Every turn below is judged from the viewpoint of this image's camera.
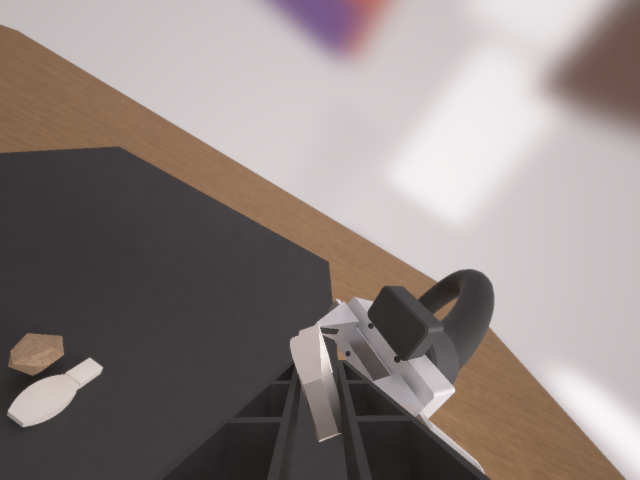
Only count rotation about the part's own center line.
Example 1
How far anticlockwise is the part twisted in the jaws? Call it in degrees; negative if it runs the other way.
+17.6

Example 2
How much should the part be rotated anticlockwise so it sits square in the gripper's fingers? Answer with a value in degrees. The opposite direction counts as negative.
-17.6
